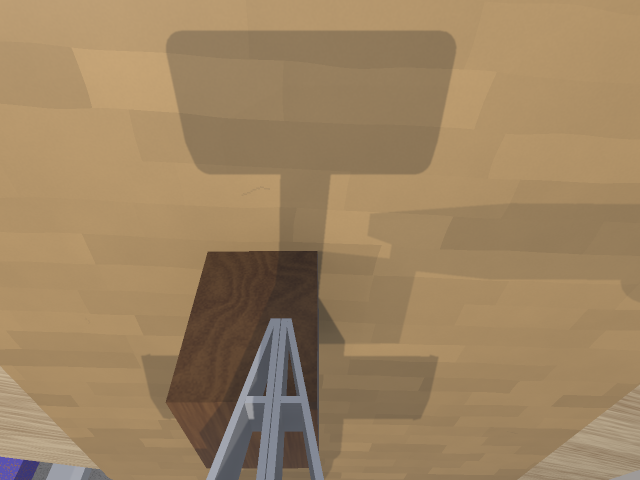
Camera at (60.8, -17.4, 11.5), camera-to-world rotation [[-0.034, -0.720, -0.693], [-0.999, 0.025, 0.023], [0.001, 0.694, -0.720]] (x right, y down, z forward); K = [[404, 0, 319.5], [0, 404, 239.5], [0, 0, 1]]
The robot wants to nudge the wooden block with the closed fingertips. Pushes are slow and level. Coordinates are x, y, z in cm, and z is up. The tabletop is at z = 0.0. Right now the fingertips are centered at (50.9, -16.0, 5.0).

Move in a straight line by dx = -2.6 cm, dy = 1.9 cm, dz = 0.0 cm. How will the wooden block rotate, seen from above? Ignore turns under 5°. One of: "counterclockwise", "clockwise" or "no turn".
counterclockwise
